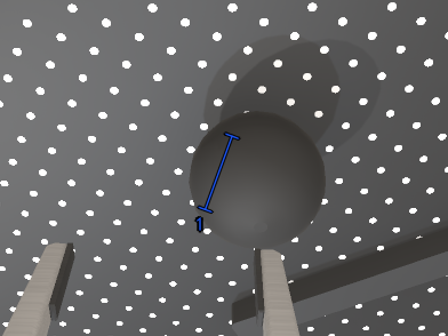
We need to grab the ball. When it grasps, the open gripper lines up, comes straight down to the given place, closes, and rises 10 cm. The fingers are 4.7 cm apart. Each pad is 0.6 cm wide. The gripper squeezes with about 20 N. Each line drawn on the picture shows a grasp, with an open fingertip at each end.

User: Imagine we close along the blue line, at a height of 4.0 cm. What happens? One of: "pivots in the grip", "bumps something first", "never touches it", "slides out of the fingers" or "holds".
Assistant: bumps something first
